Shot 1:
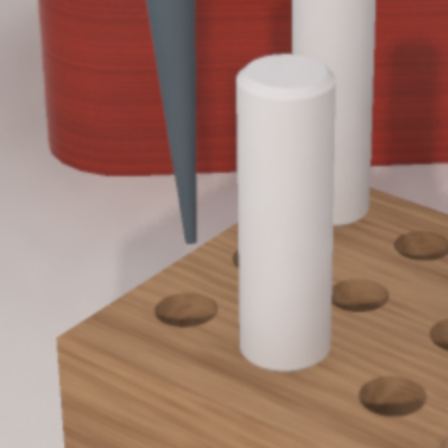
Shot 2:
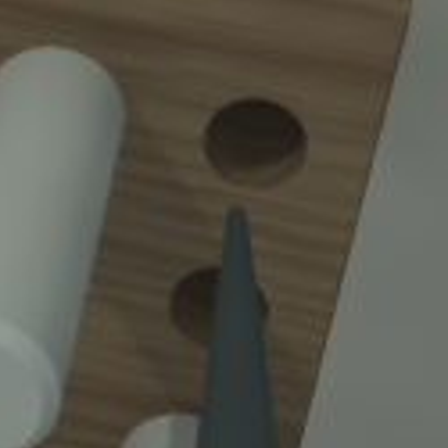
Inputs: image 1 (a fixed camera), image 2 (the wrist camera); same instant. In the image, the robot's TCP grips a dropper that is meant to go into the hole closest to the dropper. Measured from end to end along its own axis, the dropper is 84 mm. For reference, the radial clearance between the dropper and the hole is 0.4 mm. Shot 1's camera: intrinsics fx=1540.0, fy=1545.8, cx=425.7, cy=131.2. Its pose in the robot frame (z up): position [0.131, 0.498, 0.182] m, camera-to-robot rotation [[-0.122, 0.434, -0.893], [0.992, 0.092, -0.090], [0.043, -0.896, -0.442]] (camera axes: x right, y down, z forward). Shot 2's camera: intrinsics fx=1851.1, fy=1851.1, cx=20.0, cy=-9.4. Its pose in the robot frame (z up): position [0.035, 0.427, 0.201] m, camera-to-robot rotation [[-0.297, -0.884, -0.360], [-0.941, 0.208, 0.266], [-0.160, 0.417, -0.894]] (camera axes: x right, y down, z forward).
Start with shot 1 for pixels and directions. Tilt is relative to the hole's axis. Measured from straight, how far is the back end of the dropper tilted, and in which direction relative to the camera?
2°, away from the camera
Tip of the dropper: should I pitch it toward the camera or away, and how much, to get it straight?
Away, 2°
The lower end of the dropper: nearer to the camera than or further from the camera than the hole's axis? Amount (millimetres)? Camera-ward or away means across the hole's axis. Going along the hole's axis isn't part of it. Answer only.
nearer, 0.3 mm
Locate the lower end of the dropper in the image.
[191, 241]
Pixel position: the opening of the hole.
[186, 309]
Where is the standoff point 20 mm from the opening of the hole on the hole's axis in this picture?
[182, 173]
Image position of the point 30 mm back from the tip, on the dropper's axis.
[172, 20]
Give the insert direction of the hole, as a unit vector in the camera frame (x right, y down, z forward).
[-0.04, 0.90, 0.44]
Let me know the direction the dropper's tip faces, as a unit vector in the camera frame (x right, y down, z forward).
[0.01, 0.91, 0.42]
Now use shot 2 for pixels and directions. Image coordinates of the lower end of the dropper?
[236, 214]
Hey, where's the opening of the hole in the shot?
[255, 144]
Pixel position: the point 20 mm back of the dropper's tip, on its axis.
[237, 376]
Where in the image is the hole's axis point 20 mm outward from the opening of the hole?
[241, 285]
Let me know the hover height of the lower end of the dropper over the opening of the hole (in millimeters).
10.4 mm
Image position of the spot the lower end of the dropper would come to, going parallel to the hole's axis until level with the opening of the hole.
[244, 146]
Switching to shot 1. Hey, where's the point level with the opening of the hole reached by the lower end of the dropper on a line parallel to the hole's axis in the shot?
[193, 310]
